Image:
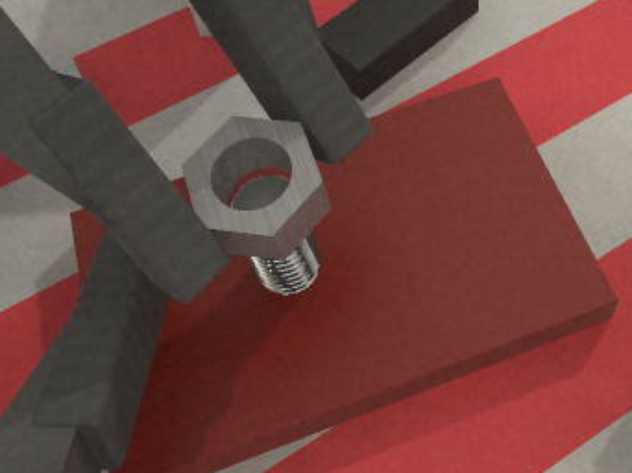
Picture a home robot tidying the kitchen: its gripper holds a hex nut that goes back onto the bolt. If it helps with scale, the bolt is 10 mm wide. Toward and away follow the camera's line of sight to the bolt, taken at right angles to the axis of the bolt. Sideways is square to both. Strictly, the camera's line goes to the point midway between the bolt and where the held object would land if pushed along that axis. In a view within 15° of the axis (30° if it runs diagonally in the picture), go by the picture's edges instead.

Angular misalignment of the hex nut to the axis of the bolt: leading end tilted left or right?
Right
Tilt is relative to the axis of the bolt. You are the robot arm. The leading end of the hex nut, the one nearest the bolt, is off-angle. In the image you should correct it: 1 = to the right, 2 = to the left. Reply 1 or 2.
2
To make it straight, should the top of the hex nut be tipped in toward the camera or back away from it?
It should be tipped 4 degrees back away from the camera.
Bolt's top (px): (266, 204)
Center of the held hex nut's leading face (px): (265, 201)
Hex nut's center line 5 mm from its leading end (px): (257, 185)
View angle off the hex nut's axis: 28°
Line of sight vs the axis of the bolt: 31°
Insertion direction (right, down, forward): [0.02, 0.57, 0.82]
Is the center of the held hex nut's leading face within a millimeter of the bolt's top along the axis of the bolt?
Yes
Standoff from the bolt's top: 1 mm
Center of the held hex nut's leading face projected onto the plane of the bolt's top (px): (266, 204)
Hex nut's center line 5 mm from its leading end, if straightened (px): (258, 182)
